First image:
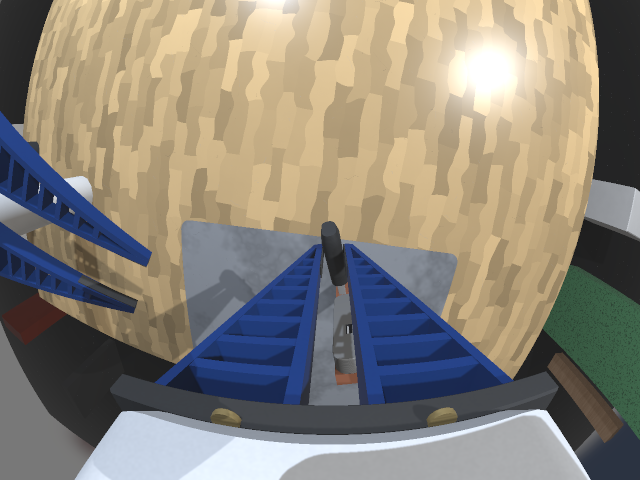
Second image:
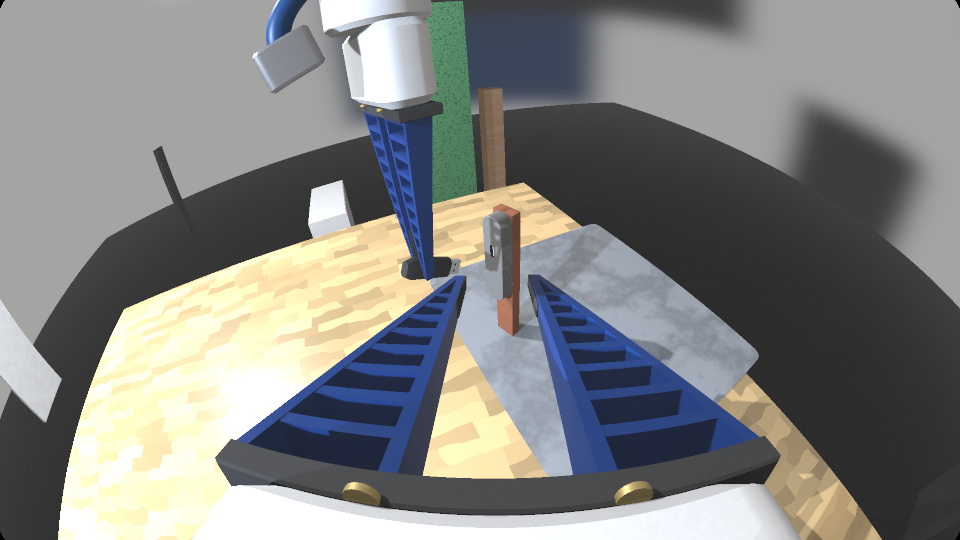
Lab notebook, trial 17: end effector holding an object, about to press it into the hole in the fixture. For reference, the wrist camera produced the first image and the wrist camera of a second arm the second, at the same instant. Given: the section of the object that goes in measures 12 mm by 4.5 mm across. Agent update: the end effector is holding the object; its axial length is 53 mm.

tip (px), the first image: [341, 287]
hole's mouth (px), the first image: [348, 328]
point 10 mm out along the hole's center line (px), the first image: [347, 317]
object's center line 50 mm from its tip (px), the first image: [329, 232]
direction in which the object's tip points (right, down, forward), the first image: [0.19, 0.71, 0.67]
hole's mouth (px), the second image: [492, 251]
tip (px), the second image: [457, 265]
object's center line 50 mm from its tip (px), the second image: [407, 269]
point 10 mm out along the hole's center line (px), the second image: [483, 256]
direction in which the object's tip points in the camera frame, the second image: [0.68, -0.05, 0.73]
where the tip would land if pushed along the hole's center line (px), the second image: [491, 246]
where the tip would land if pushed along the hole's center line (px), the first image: [349, 333]
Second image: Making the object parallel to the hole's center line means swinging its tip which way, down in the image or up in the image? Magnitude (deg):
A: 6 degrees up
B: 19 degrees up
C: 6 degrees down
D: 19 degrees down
B
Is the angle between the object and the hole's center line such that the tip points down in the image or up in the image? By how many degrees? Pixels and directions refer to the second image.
down, 19 degrees
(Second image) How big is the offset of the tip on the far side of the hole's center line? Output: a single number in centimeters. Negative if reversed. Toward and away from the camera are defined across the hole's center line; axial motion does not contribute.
-0.38
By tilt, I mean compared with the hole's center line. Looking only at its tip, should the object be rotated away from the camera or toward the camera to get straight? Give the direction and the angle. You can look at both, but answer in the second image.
Toward the camera, 19°
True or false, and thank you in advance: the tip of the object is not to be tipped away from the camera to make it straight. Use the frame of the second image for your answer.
True
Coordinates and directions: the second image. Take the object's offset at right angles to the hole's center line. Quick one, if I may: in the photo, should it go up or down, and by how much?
Down, 4.1 mm
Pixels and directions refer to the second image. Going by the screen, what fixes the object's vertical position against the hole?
Bring it lower
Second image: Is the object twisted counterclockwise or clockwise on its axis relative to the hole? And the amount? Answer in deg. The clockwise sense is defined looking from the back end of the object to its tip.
counterclockwise, 1 degree
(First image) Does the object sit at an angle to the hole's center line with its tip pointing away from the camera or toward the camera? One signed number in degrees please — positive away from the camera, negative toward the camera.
27
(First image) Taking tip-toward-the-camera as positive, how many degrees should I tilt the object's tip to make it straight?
27 degrees
